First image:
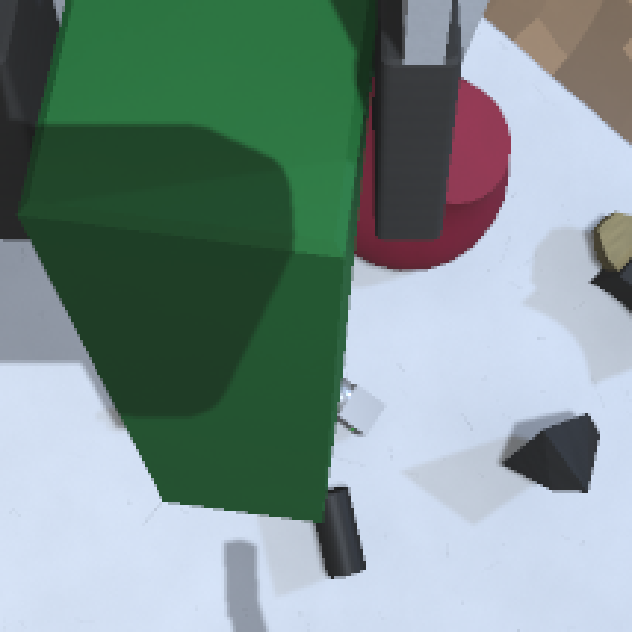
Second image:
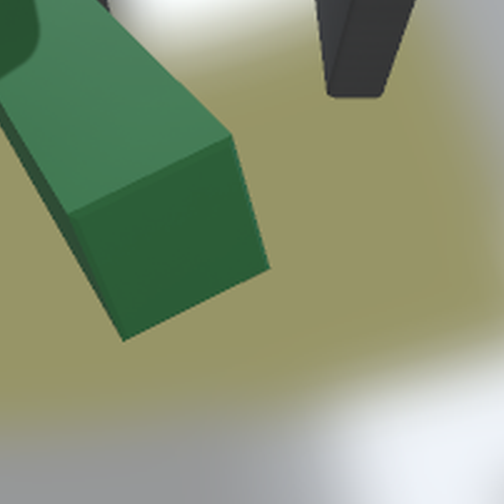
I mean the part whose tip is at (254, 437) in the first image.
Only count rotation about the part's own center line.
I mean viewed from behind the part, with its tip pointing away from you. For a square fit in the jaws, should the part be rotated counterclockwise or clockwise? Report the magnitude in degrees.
Counterclockwise, 7 degrees
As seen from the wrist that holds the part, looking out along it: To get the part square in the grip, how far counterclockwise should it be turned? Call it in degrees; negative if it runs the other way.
7
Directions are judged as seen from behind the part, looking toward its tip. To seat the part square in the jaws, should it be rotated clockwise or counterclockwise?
Counterclockwise
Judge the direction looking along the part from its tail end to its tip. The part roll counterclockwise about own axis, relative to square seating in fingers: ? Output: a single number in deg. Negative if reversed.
-7
